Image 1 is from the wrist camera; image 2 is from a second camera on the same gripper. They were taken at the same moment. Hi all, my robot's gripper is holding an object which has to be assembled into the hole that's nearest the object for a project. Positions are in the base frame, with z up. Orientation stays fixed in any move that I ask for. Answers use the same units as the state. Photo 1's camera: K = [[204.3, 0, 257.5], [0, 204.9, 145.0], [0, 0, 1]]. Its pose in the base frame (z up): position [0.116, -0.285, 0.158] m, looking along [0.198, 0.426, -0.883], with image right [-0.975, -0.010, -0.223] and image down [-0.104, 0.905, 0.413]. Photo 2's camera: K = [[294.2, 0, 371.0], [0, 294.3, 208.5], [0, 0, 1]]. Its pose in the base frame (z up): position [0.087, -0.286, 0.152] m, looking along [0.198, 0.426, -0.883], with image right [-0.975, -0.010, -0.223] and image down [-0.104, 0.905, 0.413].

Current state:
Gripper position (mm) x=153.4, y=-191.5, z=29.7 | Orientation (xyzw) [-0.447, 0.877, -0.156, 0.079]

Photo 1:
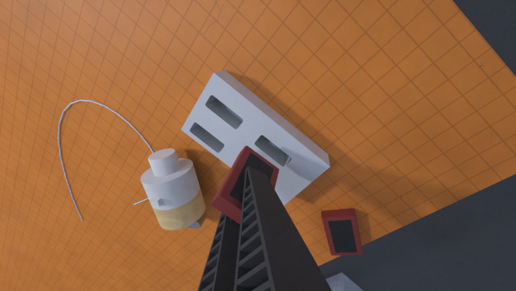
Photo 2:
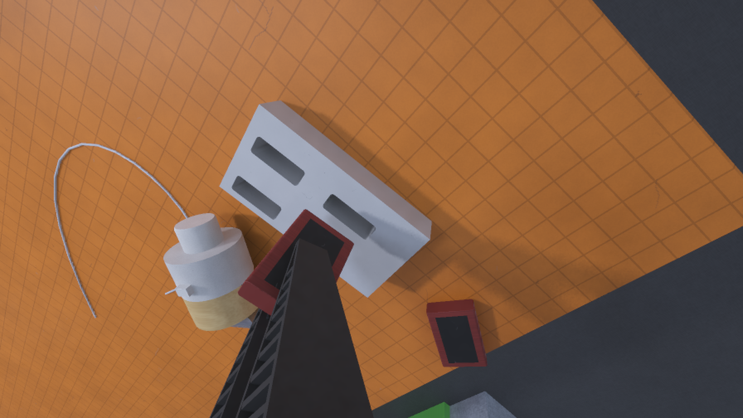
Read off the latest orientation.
[-0.447, 0.877, -0.156, 0.079]
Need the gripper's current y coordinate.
-191.5 mm
